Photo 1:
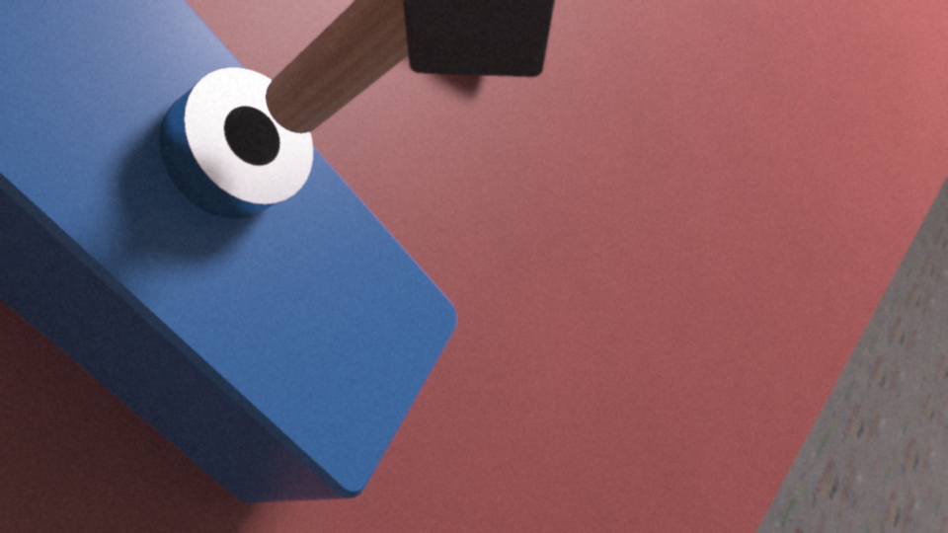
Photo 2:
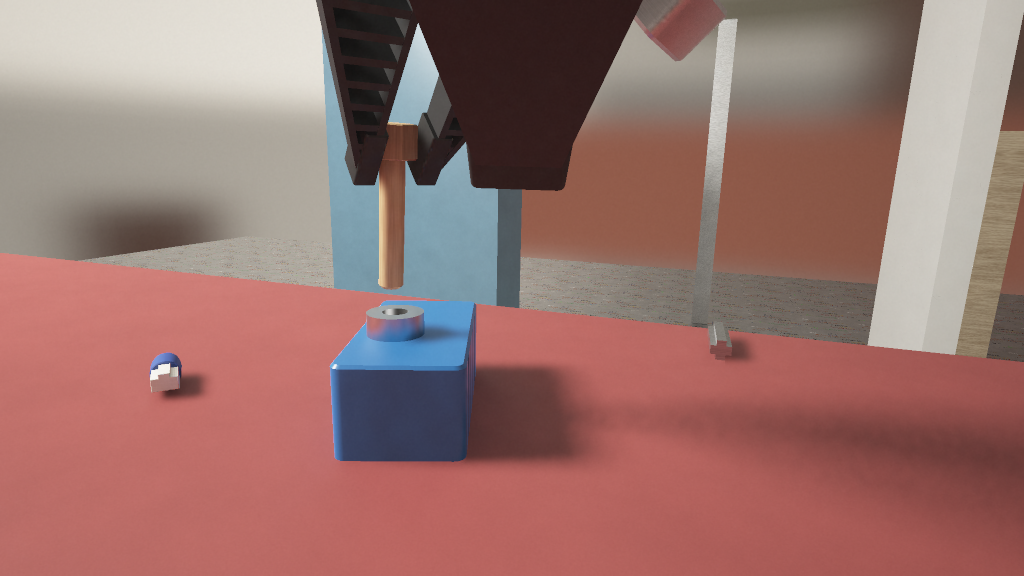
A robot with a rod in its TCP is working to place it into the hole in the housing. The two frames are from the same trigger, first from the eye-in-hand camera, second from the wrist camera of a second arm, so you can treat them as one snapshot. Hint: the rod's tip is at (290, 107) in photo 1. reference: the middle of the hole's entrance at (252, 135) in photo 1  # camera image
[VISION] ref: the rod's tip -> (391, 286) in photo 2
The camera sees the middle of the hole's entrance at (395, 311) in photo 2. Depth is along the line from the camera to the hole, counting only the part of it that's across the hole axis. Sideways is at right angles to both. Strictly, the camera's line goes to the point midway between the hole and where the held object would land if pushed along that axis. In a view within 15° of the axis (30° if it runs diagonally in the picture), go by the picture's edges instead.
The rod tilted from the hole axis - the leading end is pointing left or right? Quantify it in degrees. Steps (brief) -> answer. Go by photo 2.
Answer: Leading end at (391, 286)
50 mm back along its center line: (392, 172)
If it were straight, that would be at (388, 171)
The difference has a component of 4.2 px right
At about 2.44 px/mm, that's 4.2 / 2.44 = 1.7 mm
Its tail end leans asin(1.7 / 50) = 2° that way, so its leading end points left
Answer: Left, 2°

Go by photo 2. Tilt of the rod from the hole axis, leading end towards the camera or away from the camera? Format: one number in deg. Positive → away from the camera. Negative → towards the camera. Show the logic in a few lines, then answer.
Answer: If it were straight, the rod would be seen about 78° from end-on
It's seen about 72° from end-on
Its tail end leans 78 - 72 = 6° towards the camera, so its leading end points away from the camera
Answer: 6

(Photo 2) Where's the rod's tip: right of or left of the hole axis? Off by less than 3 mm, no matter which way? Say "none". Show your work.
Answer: Leading end at (391, 286), hole at (395, 311)
Gap along the axis ≈ 11.4 mm
Pushed straight in, it lands at (391, 311)
Its miss has a component of 3.5 px left
Scale that way ≈ 2.29 px/mm
Offset = 3.5 / 2.29 = 1.5 mm
Answer: none
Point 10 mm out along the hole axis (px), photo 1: (282, 116)
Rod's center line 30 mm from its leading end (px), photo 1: (385, 25)
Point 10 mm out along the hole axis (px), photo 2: (394, 289)
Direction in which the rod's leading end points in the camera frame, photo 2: [-0.07, 0.95, 0.30]
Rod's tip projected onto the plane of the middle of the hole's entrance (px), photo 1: (256, 129)
